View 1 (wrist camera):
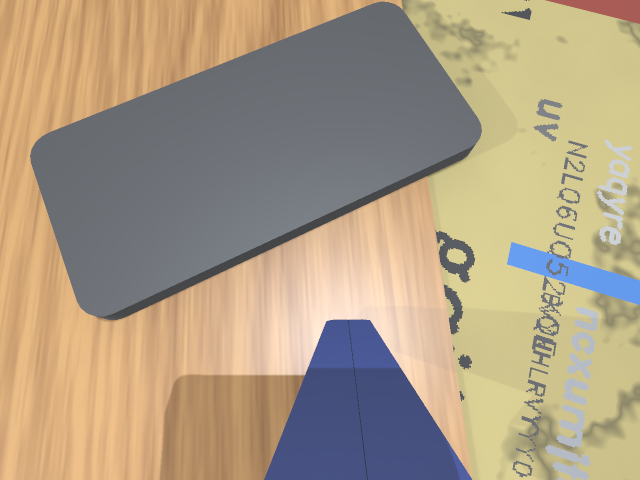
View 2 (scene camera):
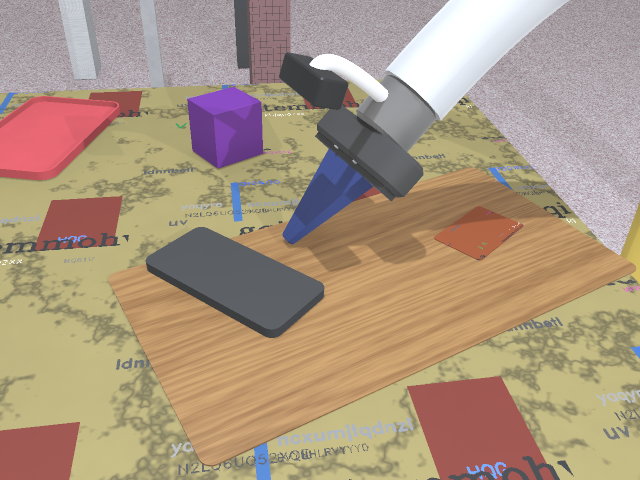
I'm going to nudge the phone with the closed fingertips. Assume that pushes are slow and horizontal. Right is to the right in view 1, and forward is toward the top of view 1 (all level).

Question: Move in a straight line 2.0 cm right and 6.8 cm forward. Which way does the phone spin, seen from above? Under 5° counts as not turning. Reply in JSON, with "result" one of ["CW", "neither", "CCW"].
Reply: {"result": "CCW"}

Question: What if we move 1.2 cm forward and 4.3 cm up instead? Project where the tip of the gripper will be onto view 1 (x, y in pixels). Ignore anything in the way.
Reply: (358, 258)

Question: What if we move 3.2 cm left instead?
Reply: (251, 326)
